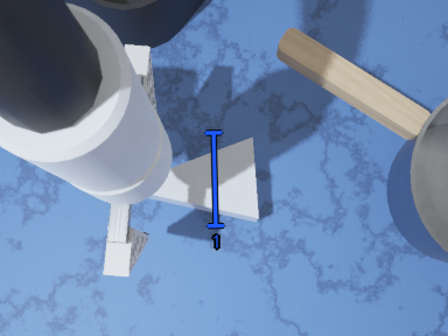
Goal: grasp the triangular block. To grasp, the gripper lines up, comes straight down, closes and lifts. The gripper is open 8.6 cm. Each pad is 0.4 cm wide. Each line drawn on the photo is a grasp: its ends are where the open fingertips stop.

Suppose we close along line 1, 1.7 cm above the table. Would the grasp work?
Yes.
